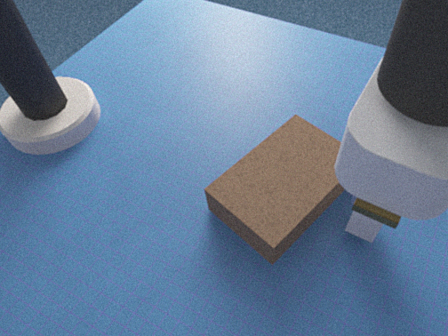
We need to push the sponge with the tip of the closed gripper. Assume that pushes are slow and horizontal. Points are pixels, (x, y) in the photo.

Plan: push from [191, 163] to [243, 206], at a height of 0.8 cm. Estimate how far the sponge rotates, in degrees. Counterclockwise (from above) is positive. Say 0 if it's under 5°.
24
